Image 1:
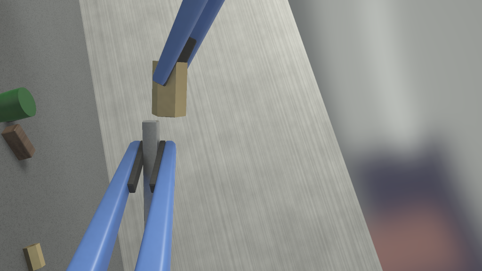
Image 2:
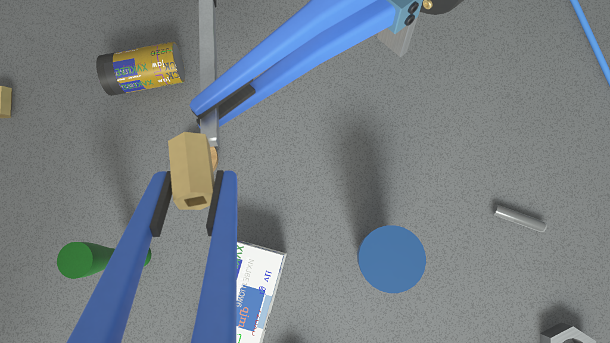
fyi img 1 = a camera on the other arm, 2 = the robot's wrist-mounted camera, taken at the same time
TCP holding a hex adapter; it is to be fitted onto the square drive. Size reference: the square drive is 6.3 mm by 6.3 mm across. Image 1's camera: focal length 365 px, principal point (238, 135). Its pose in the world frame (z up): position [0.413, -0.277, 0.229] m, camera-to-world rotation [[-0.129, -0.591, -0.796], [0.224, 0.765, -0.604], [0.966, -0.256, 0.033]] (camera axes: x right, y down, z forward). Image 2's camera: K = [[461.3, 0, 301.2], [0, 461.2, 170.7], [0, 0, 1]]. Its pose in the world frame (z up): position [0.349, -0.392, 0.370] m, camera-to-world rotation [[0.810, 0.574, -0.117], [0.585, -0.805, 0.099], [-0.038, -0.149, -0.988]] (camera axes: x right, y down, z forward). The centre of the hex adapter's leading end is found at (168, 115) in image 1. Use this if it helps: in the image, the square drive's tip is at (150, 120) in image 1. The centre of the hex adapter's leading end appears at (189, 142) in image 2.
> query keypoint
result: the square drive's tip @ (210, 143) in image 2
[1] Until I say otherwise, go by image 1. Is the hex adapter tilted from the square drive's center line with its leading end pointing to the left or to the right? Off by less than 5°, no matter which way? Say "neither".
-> neither
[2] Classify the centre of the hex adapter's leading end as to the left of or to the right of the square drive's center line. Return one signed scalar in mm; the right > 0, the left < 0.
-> 7.9
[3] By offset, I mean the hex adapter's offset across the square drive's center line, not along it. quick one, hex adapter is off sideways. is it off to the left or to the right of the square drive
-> to the right
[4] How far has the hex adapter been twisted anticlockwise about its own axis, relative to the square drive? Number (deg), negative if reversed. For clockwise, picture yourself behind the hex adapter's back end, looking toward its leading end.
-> 0
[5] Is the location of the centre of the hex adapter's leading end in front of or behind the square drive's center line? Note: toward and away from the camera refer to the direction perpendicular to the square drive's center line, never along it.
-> Behind
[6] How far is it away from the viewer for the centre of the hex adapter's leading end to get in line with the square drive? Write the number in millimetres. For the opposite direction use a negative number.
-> -4.9
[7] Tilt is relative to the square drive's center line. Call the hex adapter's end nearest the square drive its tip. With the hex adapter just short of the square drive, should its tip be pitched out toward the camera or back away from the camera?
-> Out toward the camera
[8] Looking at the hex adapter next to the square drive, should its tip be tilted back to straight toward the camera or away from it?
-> Its tip should be tilted back toward the camera.
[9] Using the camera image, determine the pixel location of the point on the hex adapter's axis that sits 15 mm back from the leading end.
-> (169, 82)
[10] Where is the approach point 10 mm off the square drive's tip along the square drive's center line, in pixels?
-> (150, 97)
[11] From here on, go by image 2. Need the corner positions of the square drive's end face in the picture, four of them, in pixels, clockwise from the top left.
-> (201, 141), (216, 139), (218, 146), (204, 147)
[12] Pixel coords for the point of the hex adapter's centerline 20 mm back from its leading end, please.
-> (194, 191)
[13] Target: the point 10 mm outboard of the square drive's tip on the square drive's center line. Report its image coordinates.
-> (210, 167)
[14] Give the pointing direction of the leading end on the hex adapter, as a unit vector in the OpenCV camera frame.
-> [-0.20, -0.87, 0.44]
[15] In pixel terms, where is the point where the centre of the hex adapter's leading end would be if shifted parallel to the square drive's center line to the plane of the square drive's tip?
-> (189, 137)
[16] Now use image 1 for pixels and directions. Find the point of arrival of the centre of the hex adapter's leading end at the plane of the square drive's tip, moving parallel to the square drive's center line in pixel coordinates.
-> (168, 119)
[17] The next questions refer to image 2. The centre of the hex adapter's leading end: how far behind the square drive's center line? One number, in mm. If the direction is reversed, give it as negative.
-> -5.2
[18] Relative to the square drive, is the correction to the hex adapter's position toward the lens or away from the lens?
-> Away from the lens
